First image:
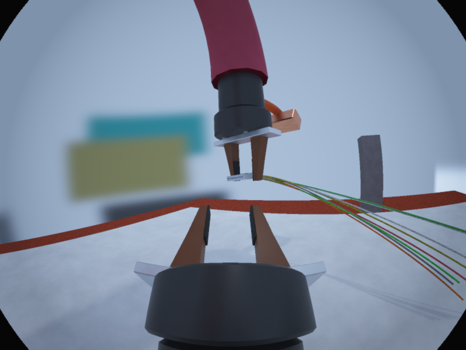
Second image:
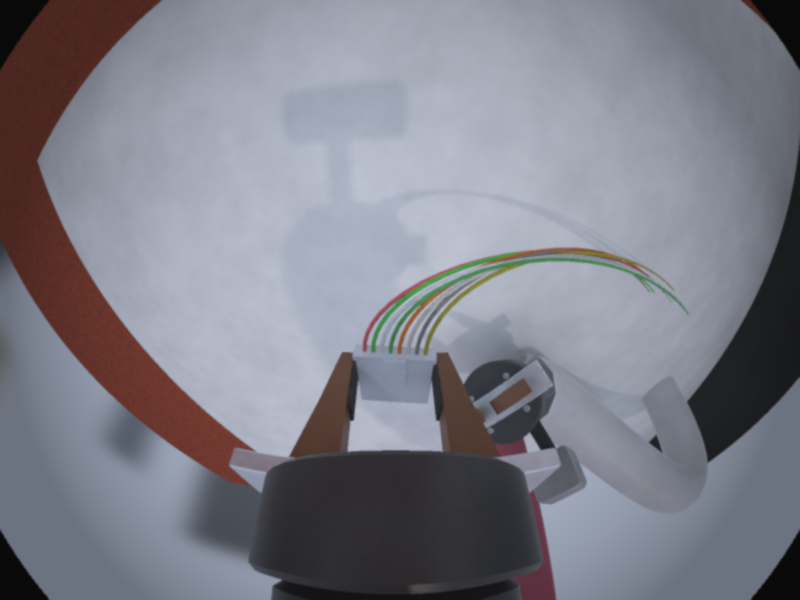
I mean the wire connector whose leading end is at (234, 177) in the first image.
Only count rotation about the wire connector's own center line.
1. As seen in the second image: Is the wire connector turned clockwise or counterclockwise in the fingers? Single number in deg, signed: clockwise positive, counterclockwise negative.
4
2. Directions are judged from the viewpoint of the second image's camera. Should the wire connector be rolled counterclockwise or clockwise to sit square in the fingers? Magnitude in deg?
4 degrees counterclockwise
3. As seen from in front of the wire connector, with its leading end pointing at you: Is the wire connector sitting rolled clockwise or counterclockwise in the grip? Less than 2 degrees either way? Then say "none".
Counterclockwise
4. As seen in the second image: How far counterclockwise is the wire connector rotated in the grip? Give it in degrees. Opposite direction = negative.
-4
